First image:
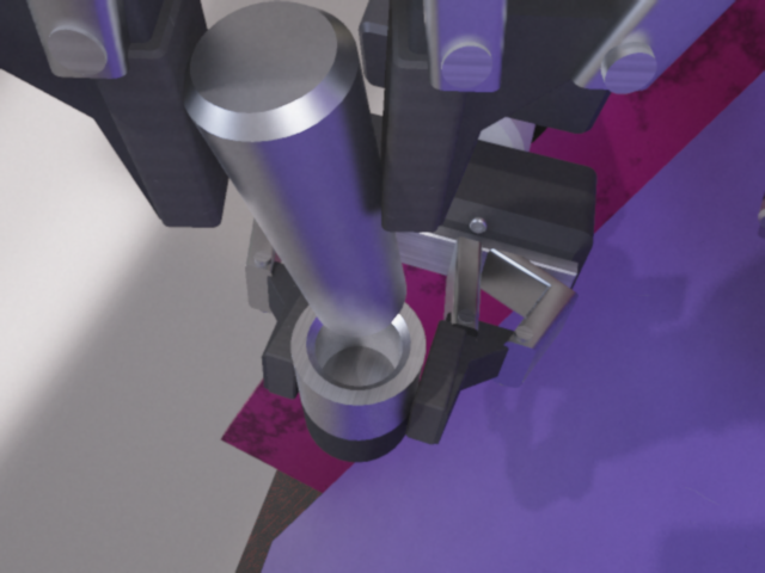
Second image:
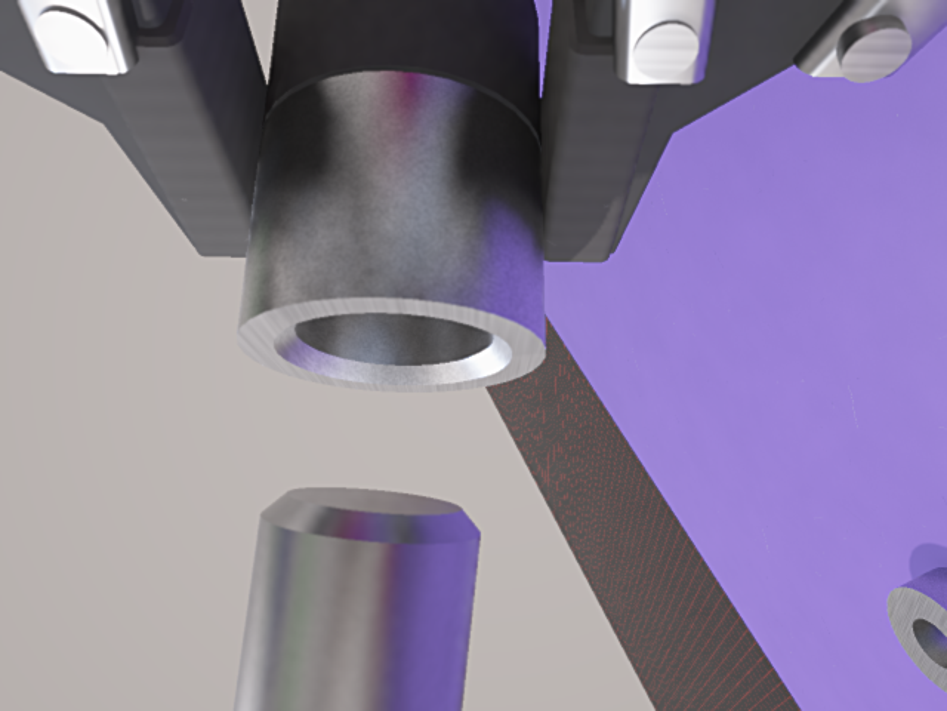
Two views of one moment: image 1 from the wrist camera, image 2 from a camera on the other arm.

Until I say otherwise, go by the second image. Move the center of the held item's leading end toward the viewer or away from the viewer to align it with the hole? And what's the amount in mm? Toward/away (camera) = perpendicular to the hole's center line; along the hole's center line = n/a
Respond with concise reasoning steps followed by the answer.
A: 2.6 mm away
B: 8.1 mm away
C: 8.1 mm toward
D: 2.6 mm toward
The second image: tip at (375, 499), hole at (394, 354)
The first image: tip at (360, 295), hole at (358, 341)
Let g be the gap along the axis, d the offset away from the second image's camera, and s the offset to the right in the second image
s ≈ -1.1 mm
In the second image it looks 12.6 mm out along the axis: 0.95 g + 0.3 d = 12.6
In the first image it looks 9.2 mm out along the axis: 0.48 g - 0.79 d - 0.39 s = 9.2
Solving: g = 14.1 mm, d = -2.6 mm
So: A
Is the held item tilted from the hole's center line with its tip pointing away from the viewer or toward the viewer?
toward
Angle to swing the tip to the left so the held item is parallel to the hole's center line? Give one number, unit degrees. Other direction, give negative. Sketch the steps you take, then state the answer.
Tip at (375, 499)
10 mm back along its center line: (361, 618)
If it were straight, that would be at (368, 624)
The difference has a component of 8.3 px to the left
At about 12.13 px/mm, that's 8.3 / 12.13 = 0.7 mm
Its rear end leans asin(0.7 / 10) = 4° that way, so its tip points to the right
So: +4
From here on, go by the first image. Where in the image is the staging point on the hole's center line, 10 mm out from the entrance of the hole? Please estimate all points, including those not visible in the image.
(358, 318)
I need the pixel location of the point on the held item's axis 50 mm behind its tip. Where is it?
(293, 129)
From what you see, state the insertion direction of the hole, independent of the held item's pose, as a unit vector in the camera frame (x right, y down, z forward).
[-0.05, 0.57, 0.82]
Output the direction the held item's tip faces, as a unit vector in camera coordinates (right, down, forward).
[0.11, 0.41, 0.90]
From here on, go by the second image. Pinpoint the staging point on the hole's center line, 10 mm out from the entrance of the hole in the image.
(389, 458)
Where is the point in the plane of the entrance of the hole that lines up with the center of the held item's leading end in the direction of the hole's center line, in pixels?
(384, 345)
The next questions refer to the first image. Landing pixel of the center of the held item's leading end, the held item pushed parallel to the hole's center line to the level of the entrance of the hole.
(359, 330)
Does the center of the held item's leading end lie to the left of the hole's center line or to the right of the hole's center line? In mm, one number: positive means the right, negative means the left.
+0.2
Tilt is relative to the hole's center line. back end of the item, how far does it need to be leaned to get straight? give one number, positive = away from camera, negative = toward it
+10°
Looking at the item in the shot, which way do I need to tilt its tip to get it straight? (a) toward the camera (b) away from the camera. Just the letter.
a
